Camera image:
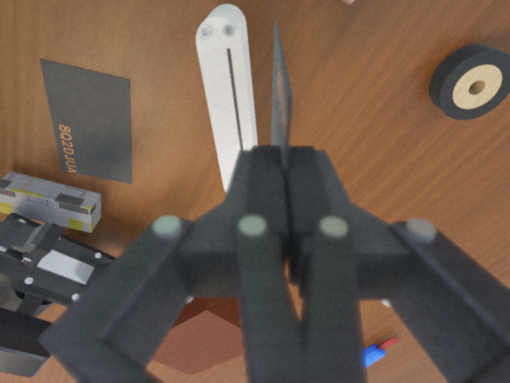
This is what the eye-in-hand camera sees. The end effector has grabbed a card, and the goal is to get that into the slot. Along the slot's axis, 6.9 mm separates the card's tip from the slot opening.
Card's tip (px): (273, 85)
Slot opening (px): (235, 104)
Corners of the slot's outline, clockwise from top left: (226, 49), (230, 49), (243, 149), (240, 150)
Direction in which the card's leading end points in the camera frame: [0.02, -0.62, 0.79]
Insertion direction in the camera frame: [0.02, -0.62, 0.79]
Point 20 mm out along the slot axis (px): (232, 121)
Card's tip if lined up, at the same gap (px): (234, 110)
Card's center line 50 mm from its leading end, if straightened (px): (277, 134)
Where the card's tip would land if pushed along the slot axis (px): (273, 80)
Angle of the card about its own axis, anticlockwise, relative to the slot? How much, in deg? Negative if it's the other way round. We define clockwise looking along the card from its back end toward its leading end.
-5
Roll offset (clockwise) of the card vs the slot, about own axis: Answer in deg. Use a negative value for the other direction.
5
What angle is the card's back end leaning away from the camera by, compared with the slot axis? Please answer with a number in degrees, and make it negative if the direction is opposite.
0
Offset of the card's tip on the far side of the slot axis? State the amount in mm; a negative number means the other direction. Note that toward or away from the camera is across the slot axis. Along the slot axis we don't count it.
-14.0
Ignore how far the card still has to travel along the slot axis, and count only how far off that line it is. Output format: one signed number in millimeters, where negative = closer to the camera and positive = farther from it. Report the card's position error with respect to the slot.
-14.0
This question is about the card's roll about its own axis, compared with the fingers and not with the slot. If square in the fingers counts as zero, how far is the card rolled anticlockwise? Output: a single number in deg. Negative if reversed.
0
